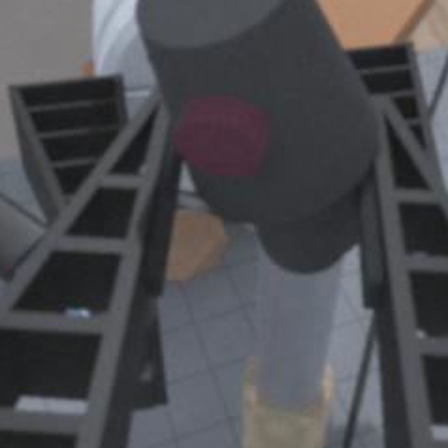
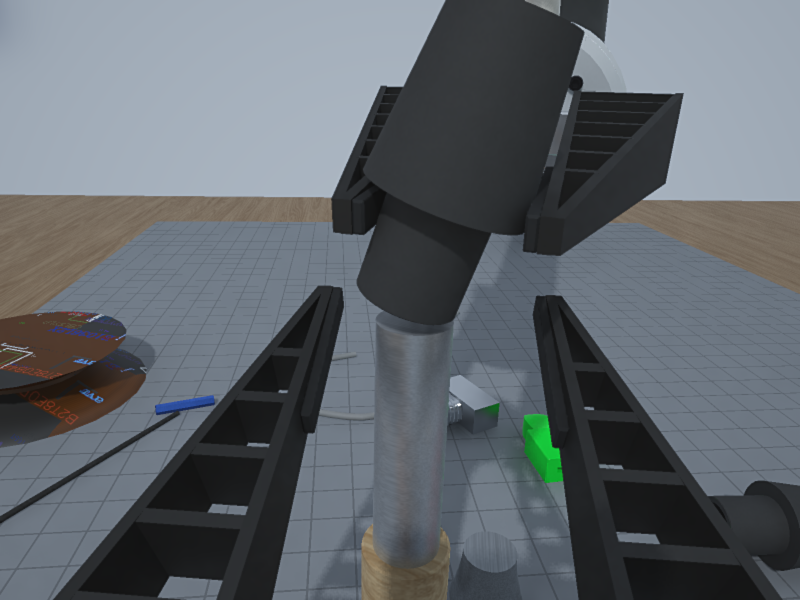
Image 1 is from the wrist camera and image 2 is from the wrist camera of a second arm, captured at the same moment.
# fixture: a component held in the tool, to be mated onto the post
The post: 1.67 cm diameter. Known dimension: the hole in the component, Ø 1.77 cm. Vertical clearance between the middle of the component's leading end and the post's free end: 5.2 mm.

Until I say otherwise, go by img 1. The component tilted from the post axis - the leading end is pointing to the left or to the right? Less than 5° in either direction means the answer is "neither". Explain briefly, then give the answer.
Leading end at x=314, y=216
50 mm back along its center line: x=229, y=23
If it were straight, that would be at x=338, y=7
The difference has a component of 106.7 px to the left
At about 6.92 px/mm, that's 106.7 / 6.92 = 15.4 mm
Its upper end leans asin(15.4 / 50) = 18° that way, so its leading end points to the right
Answer: Right

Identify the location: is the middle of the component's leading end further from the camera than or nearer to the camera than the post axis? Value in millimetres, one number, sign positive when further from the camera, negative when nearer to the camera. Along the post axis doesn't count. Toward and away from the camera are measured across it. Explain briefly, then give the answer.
Img 1: leading end at x=314, y=216, post at x=303, y=236
Img 2: leading end at x=406, y=297, post at x=414, y=320
Let g be the gap along the axis, d the offset away from img 1's camera, and s the offset to the right in img 1
s ≈ 1.6 mm
In img 1 it looks 4.1 mm out along the axis: 0.58 g + 0.82 d - 0.01 s = 4.1
In img 2 it looks 4.6 mm out along the axis: 0.93 g - 0.35 d + 0.13 s = 4.6
Solving: g = 5.2 mm, d = 1.3 mm
Answer: 1.3

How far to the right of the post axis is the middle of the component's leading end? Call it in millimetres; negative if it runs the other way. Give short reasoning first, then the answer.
Leading end at x=314, y=216, post at x=303, y=236
Gap along the axis ≈ 5.2 mm
Pushed straight on, it lands at x=312, y=232
Its miss has a component of 8.5 px to the right
Scale that way ≈ 5.24 px/mm
Offset = 8.5 / 5.24 = 1.6 mm
Answer: 1.6

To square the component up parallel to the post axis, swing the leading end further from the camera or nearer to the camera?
Nearer
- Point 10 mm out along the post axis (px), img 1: x=306, y=205
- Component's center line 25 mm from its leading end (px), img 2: x=449, y=185
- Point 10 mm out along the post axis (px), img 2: x=416, y=275
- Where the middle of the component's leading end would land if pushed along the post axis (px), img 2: x=405, y=320

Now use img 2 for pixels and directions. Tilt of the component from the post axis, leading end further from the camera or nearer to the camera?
Further

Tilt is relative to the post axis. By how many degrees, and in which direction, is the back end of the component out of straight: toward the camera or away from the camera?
3°, toward the camera
